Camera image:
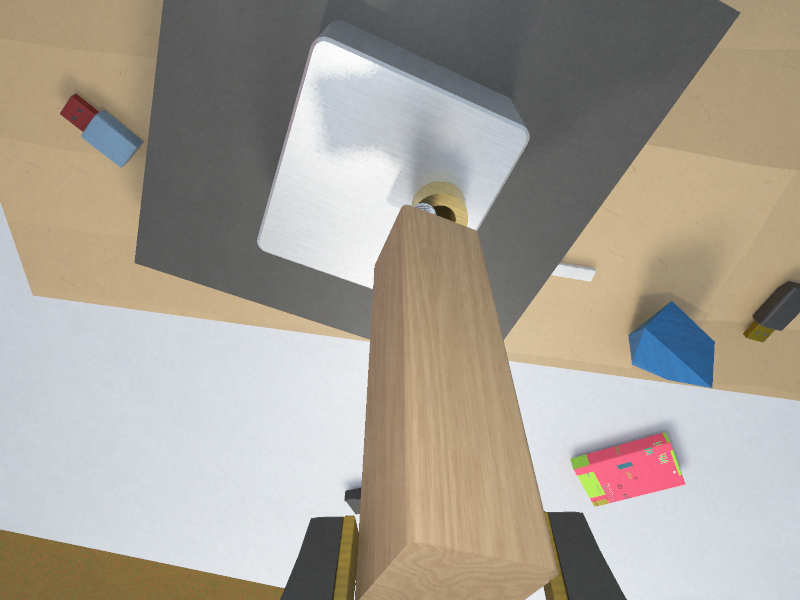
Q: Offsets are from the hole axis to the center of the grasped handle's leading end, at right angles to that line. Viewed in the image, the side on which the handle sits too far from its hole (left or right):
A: Left
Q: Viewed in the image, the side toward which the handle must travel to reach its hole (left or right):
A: Right
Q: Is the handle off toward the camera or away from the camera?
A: toward the camera
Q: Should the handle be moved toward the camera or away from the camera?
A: away from the camera
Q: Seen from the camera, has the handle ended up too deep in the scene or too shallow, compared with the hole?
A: Too shallow
